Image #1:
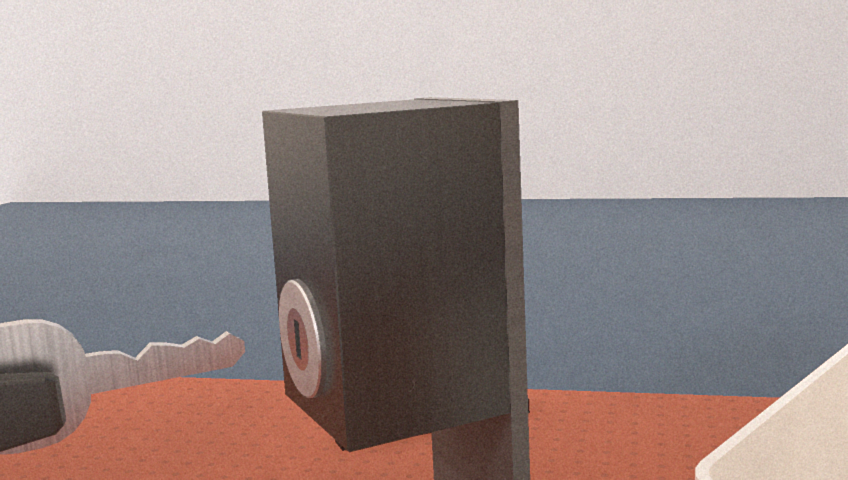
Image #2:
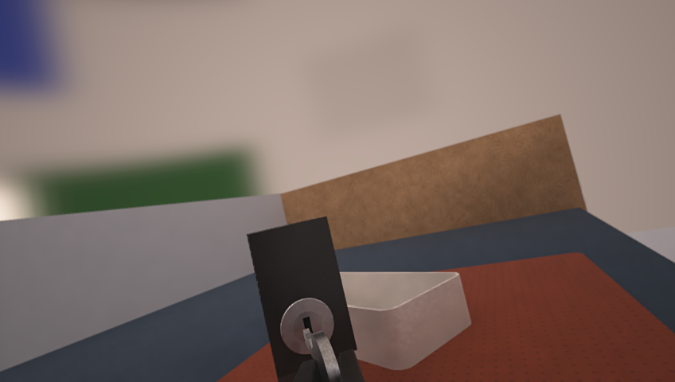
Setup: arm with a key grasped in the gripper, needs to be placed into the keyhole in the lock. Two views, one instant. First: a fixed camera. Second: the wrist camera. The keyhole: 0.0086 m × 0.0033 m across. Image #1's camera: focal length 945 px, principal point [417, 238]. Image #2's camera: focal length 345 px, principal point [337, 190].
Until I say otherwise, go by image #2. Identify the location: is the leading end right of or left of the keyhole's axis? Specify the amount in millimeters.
Left, 2.7 mm

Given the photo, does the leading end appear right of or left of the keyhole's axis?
Left

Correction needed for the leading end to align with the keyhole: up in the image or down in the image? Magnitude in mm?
Up, 0.5 mm

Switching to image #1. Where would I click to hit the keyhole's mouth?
[297, 339]

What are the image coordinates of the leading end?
[243, 345]

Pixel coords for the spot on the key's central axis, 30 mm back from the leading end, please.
[98, 372]

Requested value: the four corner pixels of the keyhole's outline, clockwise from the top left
[293, 318], [298, 322], [301, 360], [296, 356]

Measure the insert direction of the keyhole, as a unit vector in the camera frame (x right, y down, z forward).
[0.89, -0.13, 0.43]

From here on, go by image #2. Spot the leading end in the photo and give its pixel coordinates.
[306, 334]

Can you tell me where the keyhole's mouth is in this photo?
[307, 326]

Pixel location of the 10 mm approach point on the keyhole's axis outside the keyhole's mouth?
[311, 332]

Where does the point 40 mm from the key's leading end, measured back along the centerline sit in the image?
[326, 369]

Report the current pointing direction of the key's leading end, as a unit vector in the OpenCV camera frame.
[-0.25, 0.11, 0.96]

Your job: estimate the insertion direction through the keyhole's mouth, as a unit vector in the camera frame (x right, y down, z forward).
[-0.26, 0.12, 0.96]

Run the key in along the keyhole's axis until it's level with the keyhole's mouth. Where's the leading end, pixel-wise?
[302, 327]

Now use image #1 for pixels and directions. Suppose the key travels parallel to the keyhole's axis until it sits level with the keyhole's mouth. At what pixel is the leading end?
[293, 335]
